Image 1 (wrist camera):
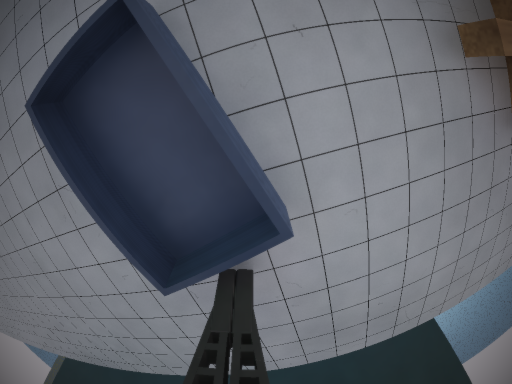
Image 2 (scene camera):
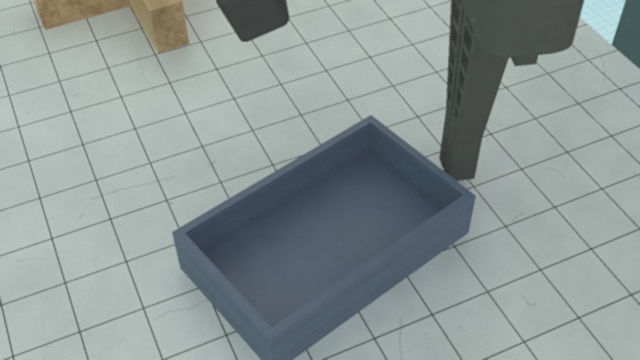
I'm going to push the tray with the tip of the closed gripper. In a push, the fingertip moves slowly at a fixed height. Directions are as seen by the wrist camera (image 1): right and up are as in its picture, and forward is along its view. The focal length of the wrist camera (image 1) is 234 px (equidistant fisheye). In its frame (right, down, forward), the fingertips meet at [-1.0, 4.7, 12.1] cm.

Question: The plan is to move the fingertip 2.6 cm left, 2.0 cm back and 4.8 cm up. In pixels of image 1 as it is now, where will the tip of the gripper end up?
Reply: [174, 188]

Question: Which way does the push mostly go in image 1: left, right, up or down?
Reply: up

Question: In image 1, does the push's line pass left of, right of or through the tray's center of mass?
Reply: Through it

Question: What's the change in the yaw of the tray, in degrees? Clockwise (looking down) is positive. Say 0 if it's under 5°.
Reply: 0
